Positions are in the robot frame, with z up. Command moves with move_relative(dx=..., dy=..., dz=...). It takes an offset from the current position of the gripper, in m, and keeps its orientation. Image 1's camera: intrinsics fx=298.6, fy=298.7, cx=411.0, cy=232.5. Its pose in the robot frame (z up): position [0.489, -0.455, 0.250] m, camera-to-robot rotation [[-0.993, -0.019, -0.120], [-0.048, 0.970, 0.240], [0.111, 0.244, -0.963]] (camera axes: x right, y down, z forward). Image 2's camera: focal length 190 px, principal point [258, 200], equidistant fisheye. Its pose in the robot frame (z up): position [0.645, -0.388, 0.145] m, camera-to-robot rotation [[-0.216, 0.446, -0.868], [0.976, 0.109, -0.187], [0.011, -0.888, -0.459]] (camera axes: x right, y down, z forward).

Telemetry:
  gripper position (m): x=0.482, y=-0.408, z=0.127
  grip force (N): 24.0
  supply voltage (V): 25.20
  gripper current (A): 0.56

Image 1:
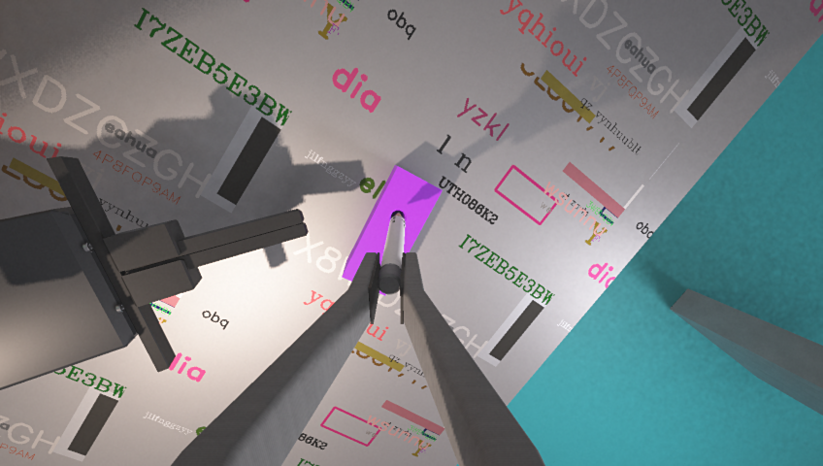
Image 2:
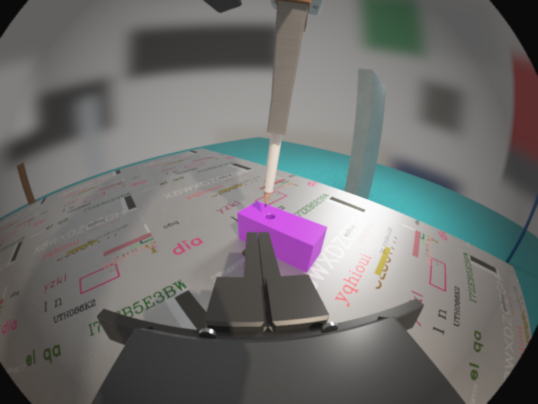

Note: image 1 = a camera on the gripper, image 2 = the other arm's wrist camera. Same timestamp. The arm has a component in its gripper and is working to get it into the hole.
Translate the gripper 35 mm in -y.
move_relative(dx=0.000, dy=-0.035, dz=0.000)

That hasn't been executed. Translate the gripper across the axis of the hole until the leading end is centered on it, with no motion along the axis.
move_relative(dx=0.000, dy=0.005, dz=0.000)
